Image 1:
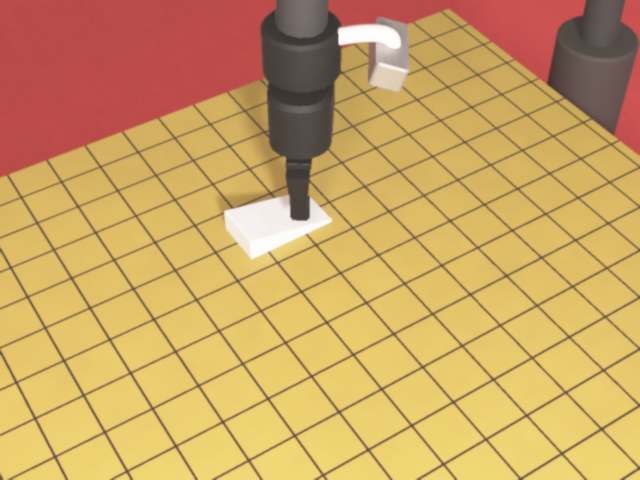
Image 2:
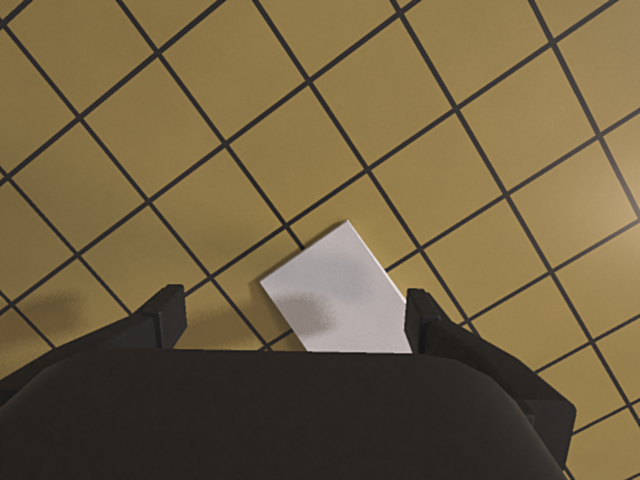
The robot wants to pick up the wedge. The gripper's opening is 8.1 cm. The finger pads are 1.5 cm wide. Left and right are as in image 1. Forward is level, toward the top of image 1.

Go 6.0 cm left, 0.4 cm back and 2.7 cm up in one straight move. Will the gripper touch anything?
No.
